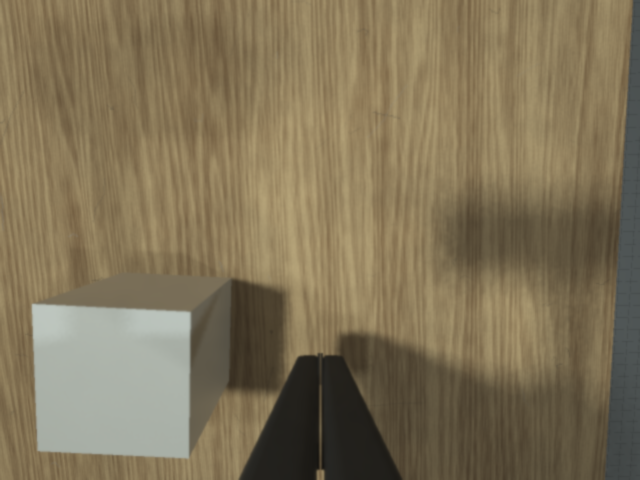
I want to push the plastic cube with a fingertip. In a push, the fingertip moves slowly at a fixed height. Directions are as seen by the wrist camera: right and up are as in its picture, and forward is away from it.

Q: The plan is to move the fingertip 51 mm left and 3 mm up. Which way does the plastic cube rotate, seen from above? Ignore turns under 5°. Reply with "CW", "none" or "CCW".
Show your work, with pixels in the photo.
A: The push goes from (320, 364) to (177, 355).
In the photo, it goes mostly left.
The center of mass is at (150, 350). Projected to the push's height, it's at (144, 355).
The push's line passes through the center of mass.
Pushing left, through the center of mass, slides it with almost no turn.
Answer: none

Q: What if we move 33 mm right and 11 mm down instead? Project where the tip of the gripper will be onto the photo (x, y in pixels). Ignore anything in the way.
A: (411, 394)
